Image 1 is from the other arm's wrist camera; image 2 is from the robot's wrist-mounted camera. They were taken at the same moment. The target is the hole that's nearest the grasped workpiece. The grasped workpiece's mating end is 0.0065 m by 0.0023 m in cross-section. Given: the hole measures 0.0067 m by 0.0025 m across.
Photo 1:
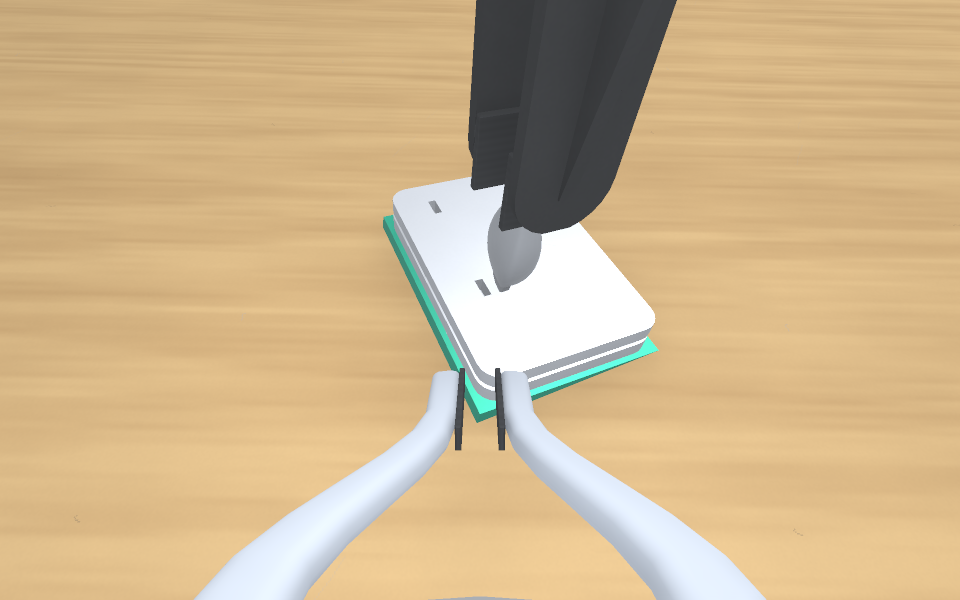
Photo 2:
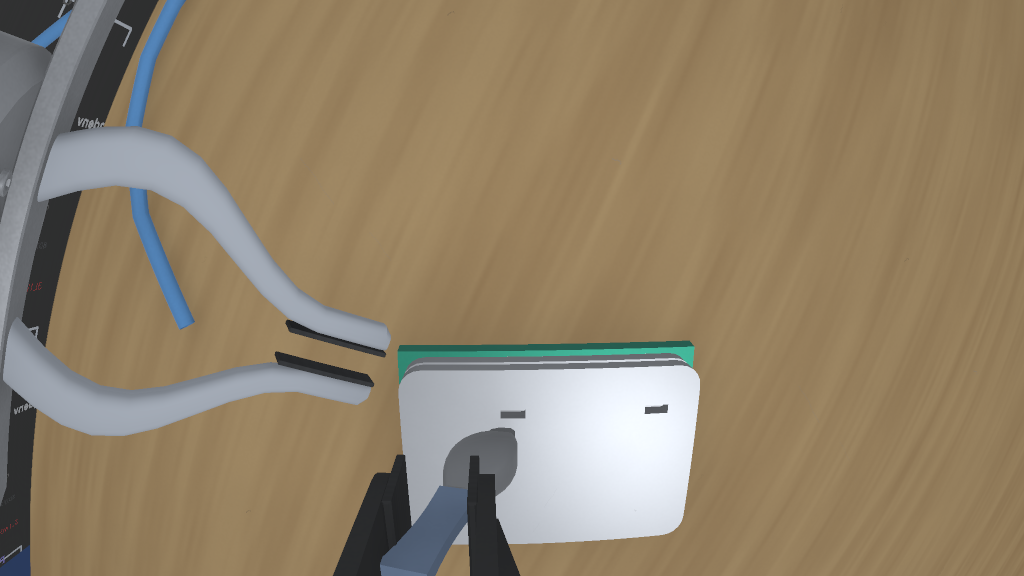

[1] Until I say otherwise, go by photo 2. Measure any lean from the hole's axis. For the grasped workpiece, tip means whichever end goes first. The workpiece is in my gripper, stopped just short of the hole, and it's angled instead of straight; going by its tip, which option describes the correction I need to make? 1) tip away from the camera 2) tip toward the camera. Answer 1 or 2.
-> 2
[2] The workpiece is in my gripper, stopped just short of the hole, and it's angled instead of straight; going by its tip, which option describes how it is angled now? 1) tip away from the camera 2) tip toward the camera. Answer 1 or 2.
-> 1
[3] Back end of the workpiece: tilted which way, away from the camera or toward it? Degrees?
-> Toward the camera, 5°
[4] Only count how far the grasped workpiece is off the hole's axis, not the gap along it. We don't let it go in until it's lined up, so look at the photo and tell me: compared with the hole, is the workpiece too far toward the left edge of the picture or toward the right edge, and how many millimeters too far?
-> Toward the left edge, 2.2 mm
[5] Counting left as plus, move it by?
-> -2.2 mm
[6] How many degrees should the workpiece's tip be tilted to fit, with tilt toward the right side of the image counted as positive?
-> -15°
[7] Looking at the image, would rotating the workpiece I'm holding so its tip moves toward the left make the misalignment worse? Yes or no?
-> No
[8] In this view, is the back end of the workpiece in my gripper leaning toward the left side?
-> Yes
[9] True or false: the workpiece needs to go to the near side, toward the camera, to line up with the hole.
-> True
